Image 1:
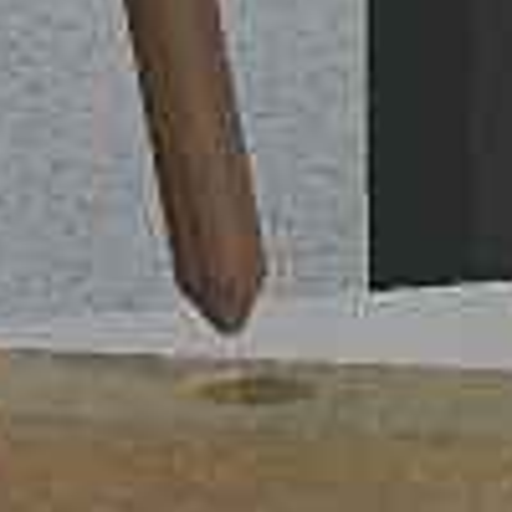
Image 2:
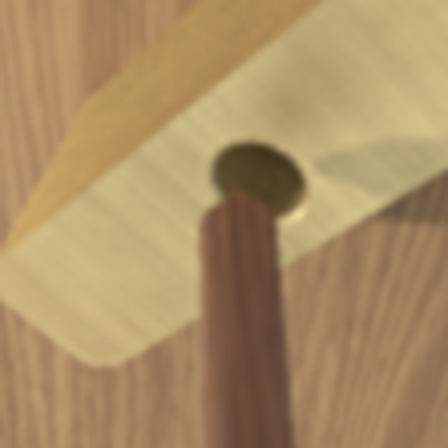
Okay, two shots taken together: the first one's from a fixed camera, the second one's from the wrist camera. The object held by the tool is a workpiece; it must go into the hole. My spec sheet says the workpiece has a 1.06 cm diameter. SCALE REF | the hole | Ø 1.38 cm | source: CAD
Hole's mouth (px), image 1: (251, 388)
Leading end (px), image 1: (232, 334)
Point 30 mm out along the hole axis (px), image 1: (248, 130)
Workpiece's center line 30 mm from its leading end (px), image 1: (184, 74)
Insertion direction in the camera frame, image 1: [0.02, 0.99, 0.13]
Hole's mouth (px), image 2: (259, 184)
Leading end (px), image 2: (236, 197)
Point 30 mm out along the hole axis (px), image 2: (197, 337)
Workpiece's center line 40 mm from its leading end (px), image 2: (248, 428)
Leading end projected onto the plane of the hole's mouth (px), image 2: (250, 164)
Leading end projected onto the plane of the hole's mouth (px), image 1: (233, 395)
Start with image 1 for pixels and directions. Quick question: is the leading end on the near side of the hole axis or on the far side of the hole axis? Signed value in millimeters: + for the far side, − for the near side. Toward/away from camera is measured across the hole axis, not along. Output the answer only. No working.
-3
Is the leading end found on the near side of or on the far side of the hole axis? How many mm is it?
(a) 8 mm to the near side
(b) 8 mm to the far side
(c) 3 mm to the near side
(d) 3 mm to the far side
c
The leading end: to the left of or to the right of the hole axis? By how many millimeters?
Left, 2 mm
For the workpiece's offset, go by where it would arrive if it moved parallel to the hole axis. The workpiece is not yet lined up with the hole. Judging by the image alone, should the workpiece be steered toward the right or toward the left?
Toward the right
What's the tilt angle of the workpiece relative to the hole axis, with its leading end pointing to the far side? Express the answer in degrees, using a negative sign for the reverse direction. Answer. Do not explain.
-15
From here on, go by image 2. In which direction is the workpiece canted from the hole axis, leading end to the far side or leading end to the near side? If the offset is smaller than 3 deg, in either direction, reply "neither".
Far side
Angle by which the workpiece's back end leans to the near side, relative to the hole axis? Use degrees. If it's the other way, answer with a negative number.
6
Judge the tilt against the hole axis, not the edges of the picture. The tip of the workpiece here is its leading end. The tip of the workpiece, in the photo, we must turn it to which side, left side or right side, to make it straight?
right
